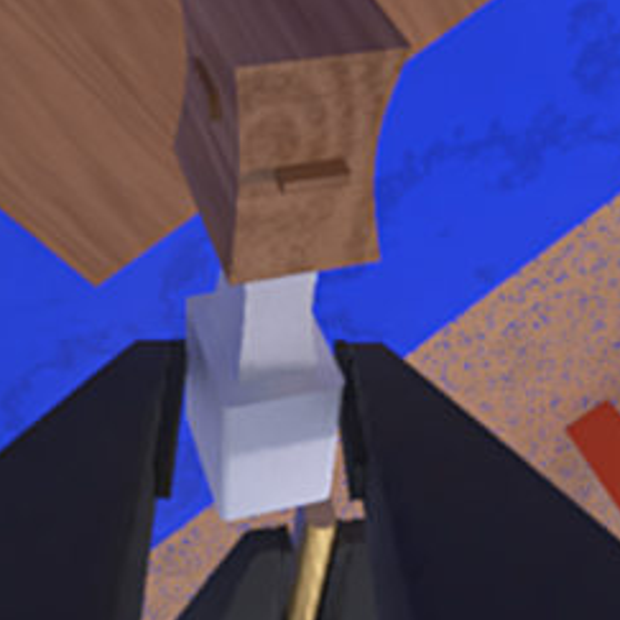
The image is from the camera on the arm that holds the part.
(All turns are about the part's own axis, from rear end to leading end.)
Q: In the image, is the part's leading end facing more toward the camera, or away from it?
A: away
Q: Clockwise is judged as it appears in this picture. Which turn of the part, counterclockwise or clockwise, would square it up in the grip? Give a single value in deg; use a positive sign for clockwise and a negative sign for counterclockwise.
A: 17
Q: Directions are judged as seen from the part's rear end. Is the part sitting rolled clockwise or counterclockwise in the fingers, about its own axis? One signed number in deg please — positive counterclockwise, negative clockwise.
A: 17
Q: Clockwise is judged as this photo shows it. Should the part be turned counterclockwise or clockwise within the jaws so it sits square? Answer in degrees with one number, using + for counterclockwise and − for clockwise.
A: -17
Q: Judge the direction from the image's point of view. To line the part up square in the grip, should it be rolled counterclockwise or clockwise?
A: clockwise
